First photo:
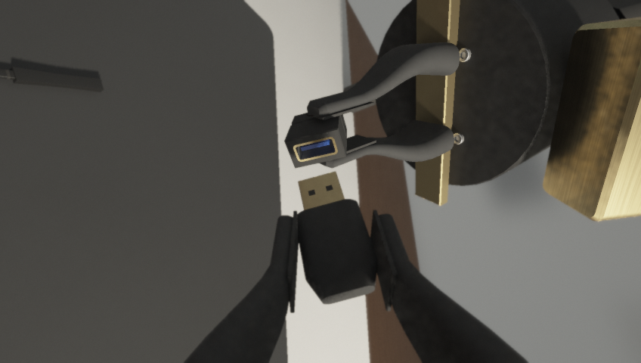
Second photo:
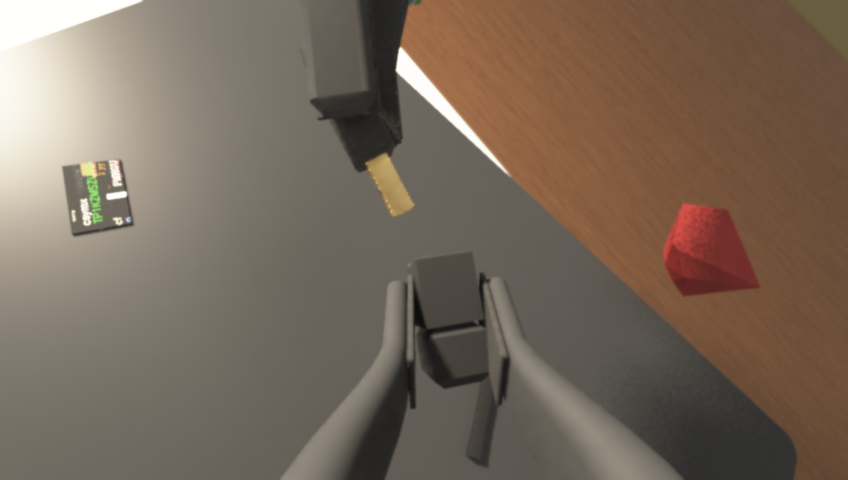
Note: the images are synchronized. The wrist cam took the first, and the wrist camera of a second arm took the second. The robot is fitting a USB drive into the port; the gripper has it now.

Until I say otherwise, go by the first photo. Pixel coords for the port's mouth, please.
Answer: (315, 149)
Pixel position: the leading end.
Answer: (317, 180)
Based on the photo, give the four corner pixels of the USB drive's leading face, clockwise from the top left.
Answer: (297, 180), (335, 170), (337, 179), (300, 189)
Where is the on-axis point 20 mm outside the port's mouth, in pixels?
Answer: (308, 183)
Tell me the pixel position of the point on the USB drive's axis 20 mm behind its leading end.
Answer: (332, 236)
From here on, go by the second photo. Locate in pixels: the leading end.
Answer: (402, 212)
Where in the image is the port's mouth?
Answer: (434, 259)
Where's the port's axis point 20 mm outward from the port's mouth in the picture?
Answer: (419, 167)
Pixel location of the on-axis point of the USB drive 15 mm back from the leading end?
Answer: (368, 147)
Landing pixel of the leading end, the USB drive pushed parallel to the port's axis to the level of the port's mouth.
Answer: (410, 262)
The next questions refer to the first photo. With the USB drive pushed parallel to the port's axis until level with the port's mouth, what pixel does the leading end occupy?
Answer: (320, 162)
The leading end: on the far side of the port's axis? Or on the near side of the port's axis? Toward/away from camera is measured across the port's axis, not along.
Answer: far side
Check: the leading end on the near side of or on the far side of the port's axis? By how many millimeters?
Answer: 4.5 mm to the far side
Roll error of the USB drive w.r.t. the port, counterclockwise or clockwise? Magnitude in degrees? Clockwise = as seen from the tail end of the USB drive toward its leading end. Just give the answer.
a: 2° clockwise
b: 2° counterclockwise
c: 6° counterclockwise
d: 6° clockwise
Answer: d
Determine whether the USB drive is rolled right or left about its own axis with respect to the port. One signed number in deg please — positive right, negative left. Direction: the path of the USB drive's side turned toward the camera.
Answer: +6
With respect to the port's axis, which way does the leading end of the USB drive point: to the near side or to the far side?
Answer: near side
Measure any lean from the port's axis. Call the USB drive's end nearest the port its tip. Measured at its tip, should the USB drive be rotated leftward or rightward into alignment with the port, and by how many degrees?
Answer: Rightward, 19°
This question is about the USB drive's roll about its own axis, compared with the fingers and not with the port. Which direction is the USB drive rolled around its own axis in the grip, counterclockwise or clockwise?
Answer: counterclockwise
